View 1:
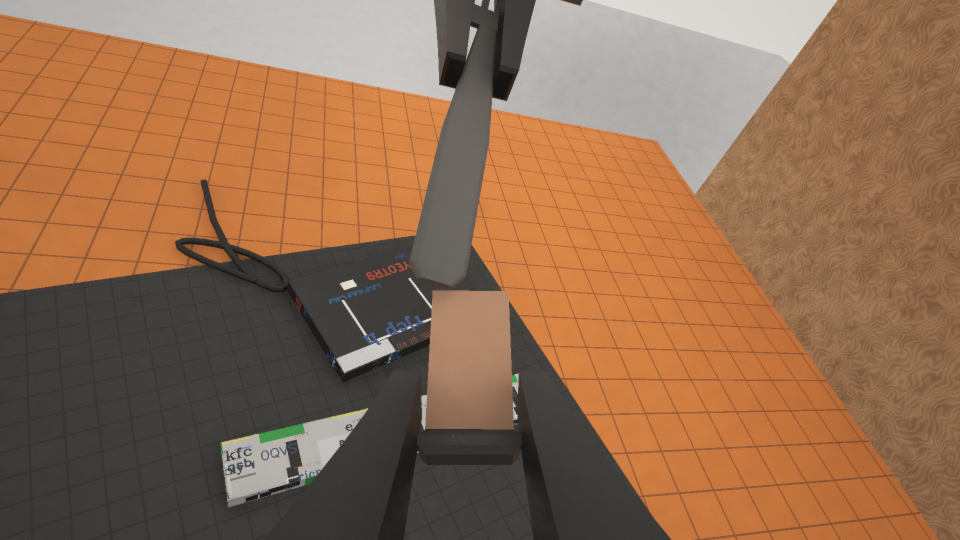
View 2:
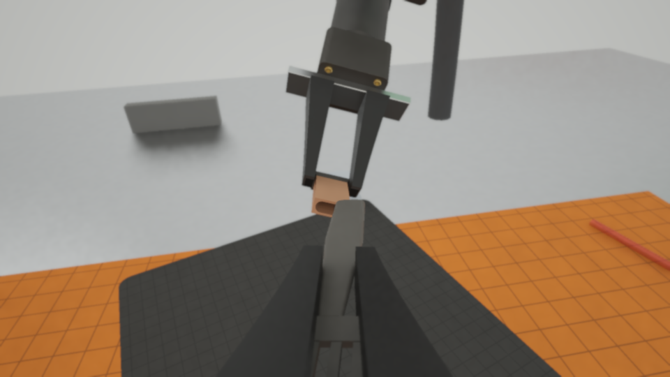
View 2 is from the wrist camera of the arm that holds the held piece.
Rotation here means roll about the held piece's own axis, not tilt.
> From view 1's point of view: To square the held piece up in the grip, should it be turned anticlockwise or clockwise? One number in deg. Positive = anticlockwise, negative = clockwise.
4
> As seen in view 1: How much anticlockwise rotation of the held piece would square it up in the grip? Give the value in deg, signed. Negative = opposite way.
4
